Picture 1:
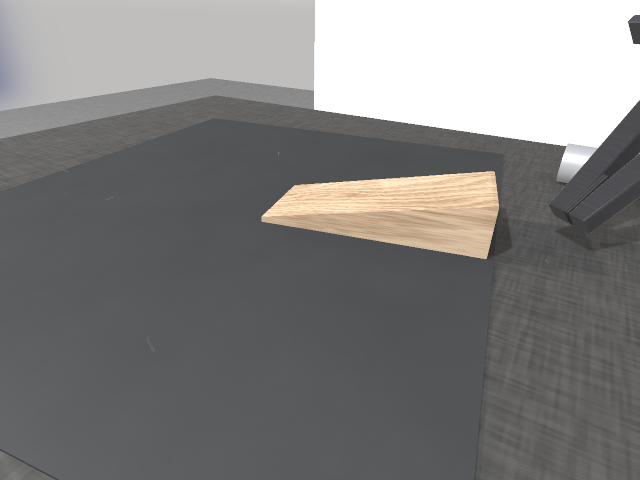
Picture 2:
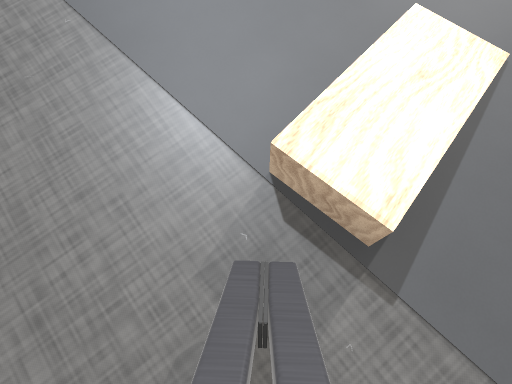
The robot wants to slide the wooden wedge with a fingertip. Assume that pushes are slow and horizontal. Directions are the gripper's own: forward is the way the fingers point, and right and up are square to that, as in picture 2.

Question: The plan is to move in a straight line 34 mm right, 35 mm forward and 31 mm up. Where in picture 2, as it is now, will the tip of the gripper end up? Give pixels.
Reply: [355, 151]

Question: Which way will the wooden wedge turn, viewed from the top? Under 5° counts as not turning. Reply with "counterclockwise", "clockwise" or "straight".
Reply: straight

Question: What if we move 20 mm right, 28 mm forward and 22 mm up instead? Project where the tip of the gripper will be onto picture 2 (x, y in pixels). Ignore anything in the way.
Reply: [318, 179]
